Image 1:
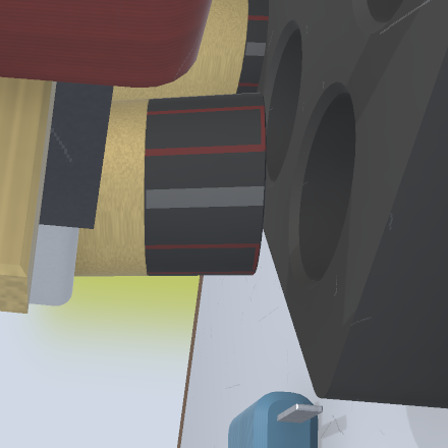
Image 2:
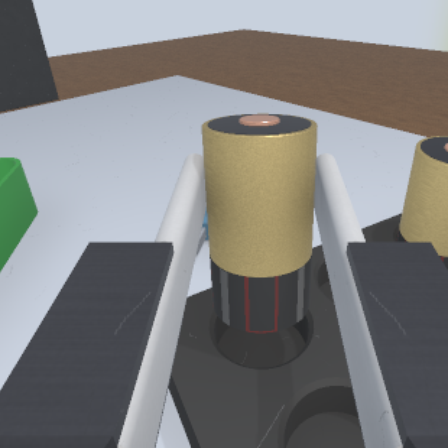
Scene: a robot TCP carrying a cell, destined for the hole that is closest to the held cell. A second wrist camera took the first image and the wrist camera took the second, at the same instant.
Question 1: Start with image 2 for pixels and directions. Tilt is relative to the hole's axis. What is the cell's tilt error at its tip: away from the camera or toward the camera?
The tip is off by 9° toward the camera.
